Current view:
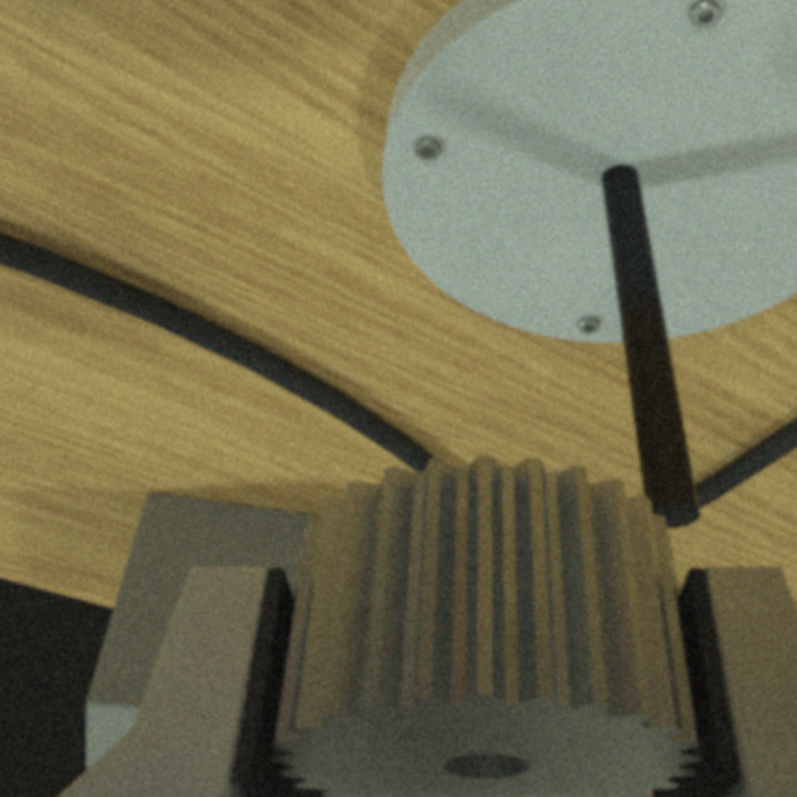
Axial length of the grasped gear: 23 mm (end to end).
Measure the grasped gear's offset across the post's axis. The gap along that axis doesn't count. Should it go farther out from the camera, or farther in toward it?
Farther out from the camera, 14.0 mm.
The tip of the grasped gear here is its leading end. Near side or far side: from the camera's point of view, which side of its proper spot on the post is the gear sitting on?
Near side
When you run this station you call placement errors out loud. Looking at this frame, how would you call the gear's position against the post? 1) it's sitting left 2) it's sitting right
1
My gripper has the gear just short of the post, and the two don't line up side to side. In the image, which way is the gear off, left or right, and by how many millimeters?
Left, 24.4 mm
